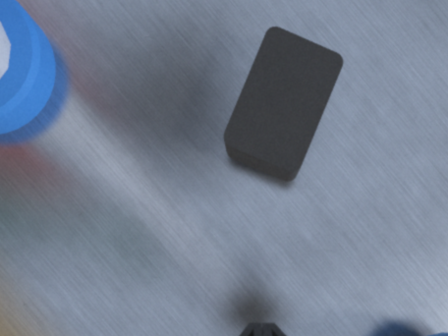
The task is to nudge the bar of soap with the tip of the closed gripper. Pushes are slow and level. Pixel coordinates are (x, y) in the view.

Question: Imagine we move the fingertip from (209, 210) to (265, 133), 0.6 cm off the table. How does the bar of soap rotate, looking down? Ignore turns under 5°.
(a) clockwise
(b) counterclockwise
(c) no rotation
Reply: c
